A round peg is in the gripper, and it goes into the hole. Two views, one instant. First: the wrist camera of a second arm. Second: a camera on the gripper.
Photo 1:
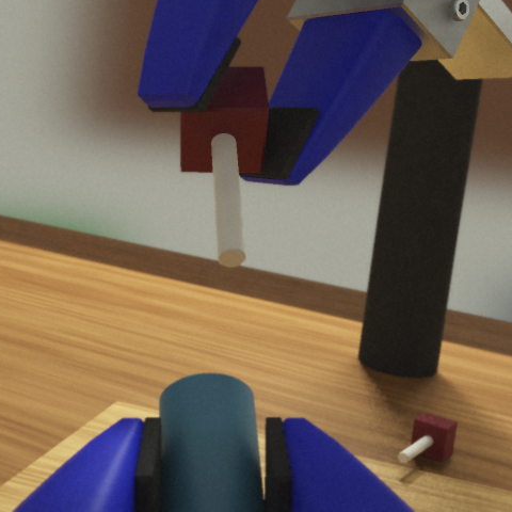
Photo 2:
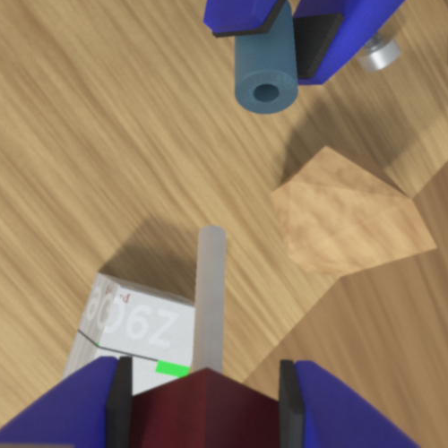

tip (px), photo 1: x=231, y=258
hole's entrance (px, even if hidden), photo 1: x=206, y=398
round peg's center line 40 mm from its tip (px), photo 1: x=220, y=98
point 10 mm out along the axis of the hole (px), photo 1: x=202, y=332
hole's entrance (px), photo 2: x=266, y=93
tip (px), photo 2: x=212, y=232
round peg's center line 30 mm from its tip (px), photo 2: x=205, y=417
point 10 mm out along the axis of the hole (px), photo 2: x=268, y=135
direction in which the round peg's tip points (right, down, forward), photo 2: [0.04, -0.78, 0.63]
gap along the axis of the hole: 29.5 mm
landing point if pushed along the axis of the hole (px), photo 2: x=214, y=98
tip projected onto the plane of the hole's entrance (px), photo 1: x=247, y=430
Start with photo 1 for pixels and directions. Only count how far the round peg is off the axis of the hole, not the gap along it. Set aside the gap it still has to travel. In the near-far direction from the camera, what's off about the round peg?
It's too far from the camera.
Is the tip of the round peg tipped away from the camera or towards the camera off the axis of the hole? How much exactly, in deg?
towards, 1°
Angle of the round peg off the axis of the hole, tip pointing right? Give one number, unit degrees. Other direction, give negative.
-1
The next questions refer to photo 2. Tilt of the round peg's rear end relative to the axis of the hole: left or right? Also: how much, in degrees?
left, 1°
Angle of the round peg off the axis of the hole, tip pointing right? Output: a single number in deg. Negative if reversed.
1
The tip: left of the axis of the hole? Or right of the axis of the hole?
left
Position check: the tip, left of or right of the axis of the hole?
left
